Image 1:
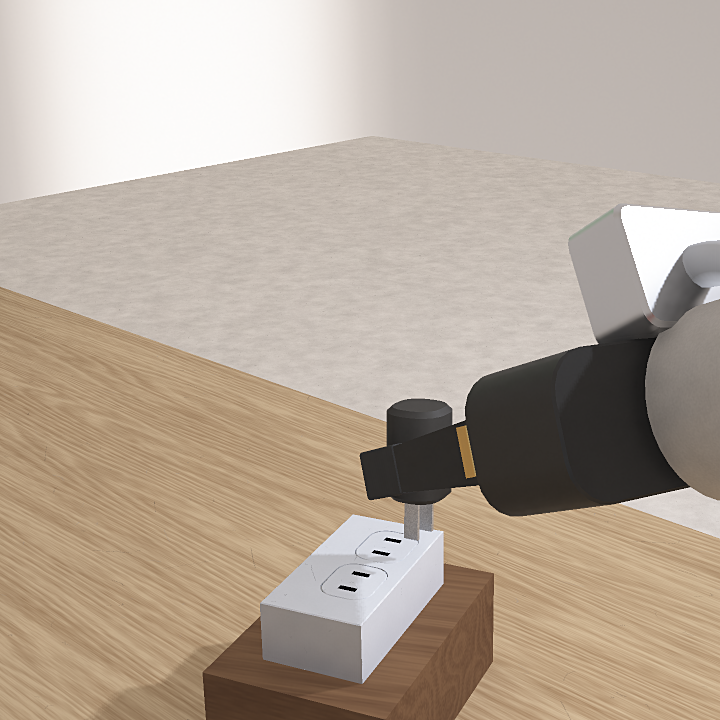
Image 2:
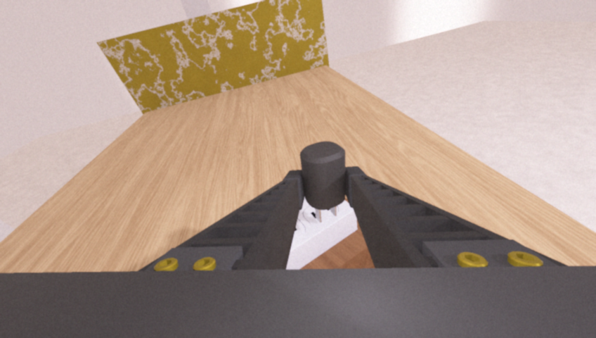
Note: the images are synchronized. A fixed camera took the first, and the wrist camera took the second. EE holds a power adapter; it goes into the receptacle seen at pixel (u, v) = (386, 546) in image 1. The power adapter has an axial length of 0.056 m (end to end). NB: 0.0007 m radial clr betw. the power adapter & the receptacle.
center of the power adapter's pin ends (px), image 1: (418, 534)
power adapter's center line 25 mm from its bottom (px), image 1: (419, 477)
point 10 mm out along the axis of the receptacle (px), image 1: (386, 525)
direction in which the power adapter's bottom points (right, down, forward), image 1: [0.00, 0.98, 0.21]
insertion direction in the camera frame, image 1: [0.02, 0.94, 0.33]
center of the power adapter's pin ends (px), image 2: (326, 217)
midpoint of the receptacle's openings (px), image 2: (320, 211)
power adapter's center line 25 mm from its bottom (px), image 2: (324, 189)
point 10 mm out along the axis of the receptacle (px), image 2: (318, 202)
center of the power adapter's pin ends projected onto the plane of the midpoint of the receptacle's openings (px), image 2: (328, 226)
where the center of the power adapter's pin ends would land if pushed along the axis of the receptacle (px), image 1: (419, 558)
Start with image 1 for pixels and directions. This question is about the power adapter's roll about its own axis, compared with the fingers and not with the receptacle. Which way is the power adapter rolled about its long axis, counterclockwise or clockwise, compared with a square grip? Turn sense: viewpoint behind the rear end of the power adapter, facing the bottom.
counterclockwise
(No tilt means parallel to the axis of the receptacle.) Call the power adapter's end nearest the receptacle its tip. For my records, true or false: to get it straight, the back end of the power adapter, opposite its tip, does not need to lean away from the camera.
True
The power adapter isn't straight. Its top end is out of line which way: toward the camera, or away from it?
away
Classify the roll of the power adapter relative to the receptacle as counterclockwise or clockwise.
clockwise
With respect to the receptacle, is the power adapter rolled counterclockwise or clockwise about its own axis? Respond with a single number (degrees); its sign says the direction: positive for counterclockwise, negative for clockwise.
-5
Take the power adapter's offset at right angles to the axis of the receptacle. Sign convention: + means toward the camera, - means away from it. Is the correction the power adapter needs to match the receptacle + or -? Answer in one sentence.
The correction is -.
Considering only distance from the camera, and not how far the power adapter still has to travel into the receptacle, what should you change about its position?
Move it farther from the camera
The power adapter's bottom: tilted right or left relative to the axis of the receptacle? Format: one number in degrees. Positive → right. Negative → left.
-1
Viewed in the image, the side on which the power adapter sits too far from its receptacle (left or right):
Right
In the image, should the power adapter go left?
Yes
